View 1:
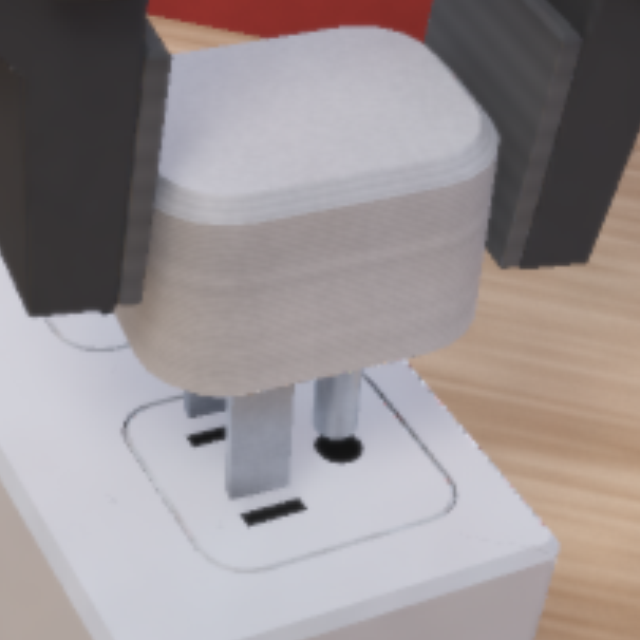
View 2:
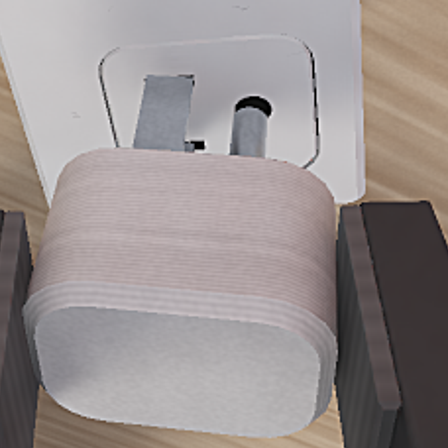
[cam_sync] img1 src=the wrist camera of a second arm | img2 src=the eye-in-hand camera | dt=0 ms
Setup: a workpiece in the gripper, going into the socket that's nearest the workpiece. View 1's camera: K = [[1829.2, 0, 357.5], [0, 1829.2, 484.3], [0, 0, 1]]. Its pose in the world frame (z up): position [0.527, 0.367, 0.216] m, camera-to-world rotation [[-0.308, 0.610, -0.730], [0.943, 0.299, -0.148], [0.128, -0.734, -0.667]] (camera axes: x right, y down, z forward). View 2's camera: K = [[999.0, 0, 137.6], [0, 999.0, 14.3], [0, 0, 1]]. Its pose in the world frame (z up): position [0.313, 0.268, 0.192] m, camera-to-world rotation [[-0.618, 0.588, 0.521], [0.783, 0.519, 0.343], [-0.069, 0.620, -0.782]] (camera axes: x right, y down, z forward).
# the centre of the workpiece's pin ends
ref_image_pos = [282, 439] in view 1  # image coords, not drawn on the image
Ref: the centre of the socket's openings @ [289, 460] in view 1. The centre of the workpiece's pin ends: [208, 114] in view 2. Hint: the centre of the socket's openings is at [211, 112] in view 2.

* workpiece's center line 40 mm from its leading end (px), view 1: [297, 108]
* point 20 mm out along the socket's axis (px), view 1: [310, 306]
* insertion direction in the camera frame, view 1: [-0.13, 0.73, 0.67]
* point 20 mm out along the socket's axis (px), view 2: [209, 223]
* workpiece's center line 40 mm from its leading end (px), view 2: [175, 372]
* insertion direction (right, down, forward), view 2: [0.07, -0.62, 0.78]
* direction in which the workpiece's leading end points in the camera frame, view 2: [0.14, -0.62, 0.77]
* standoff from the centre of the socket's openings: 1.8 mm
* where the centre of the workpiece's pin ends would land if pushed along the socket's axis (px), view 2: [208, 105]
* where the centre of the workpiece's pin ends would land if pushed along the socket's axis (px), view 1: [280, 452]

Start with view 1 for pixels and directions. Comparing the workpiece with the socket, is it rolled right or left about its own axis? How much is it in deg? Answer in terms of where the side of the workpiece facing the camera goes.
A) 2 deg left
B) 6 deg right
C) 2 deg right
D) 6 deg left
D

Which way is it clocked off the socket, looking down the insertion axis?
Clockwise

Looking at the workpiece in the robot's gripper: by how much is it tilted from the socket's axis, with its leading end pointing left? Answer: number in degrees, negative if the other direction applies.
-4

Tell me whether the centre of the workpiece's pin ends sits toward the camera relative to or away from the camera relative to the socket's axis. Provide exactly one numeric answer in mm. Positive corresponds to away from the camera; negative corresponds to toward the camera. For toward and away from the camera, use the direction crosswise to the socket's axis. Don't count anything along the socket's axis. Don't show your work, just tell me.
1.1

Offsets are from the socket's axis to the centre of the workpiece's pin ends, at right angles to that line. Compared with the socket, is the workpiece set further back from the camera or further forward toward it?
Further back

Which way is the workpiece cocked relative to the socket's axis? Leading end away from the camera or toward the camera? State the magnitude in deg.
away, 2 deg

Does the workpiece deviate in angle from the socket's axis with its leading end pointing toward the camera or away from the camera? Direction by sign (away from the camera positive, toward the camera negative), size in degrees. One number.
2

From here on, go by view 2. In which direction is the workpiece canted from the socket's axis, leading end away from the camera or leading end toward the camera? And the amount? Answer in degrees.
toward, 1 deg
